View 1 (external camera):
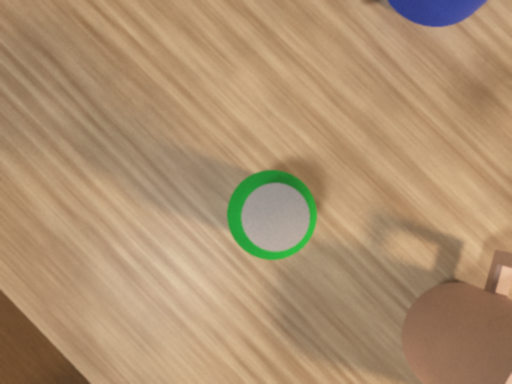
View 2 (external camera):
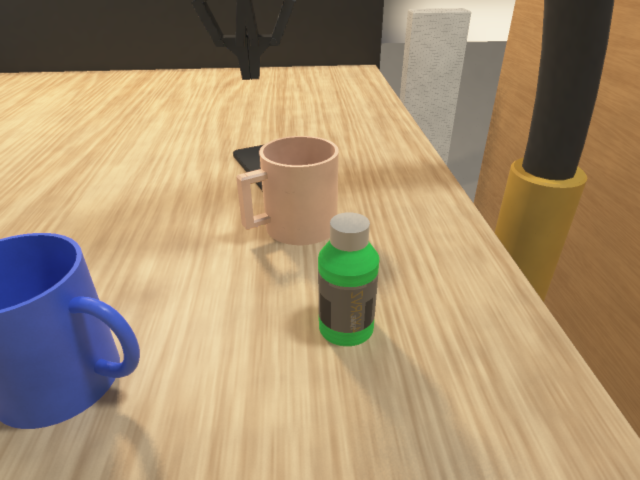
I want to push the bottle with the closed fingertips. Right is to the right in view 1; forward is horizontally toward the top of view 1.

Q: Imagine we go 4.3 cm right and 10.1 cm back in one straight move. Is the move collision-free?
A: Yes
